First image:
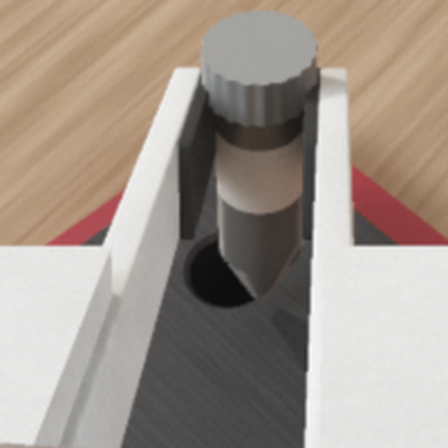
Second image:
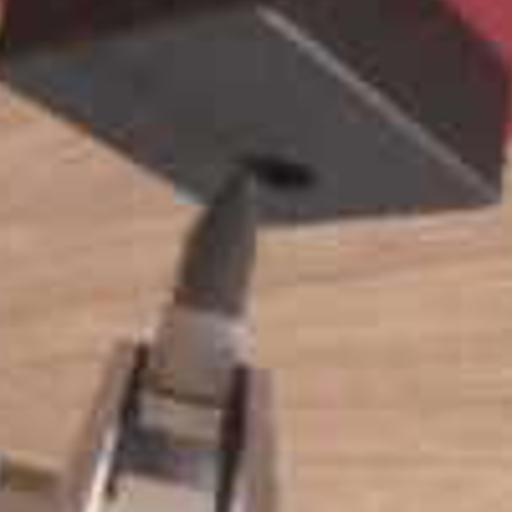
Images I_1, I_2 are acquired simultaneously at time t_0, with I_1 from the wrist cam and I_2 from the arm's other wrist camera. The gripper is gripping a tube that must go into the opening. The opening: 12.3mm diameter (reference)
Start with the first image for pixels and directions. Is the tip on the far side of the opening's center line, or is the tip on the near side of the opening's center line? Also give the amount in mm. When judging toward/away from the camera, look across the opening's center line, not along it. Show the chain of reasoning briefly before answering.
The first image: tip at (261, 292), opening at (230, 268)
The second image: tip at (240, 169), opening at (272, 175)
Let g be the gap along the axis, d the offset away from the first image's camera, and s the offset to the right in the first image
s ≈ 4.3 mm
In the first image it looks -3.7 mm out along the axis: 0.59 g + 0.81 d - 0.01 s = -3.7
In the second image it looks 0.1 mm out along the axis: 0.93 g + 0.37 d + 0.02 s = 0.1
Solving: g = 2.6 mm, d = -6.4 mm
Answer: near side, 6.4 mm
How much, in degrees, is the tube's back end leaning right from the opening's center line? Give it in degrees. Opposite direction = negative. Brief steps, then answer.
Tip at (261, 292)
30 mm back along its center line: (260, 138)
If it were straight, that would be at (253, 153)
The difference has a component of 7.7 px right
At about 7.79 px/mm, that's 7.7 / 7.79 = 1.0 mm
Its back end leans asin(1.0 / 30) = 2° that way, so its tip points left
Answer: 2
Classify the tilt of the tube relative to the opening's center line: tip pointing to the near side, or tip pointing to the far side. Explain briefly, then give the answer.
Tip at (261, 292)
30 mm back along its center line: (260, 138)
If it were straight, that would be at (253, 153)
The difference has a component of 14.9 px to the far side
At about 5.96 px/mm, that's 14.9 / 5.96 = 2.5 mm
Its back end leans asin(2.5 / 30) = 5° that way, so its tip points to the near side
Answer: near side
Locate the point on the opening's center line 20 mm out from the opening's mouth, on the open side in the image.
(223, 180)
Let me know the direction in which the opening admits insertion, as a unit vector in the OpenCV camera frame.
[0.00, 0.77, 0.63]
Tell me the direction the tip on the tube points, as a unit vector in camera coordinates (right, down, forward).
[-0.02, 0.82, 0.57]
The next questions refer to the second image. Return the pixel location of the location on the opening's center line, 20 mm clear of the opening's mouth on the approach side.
(246, 303)
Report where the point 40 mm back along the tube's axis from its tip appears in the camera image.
(174, 446)
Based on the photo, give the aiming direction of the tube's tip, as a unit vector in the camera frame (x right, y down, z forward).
[0.22, -0.94, 0.26]
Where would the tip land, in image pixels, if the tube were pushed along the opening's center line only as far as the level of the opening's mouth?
(243, 153)
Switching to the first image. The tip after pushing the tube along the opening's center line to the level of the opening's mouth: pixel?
(262, 302)
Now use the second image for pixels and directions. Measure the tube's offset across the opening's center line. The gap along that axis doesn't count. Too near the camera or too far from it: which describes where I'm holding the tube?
Too near the camera.
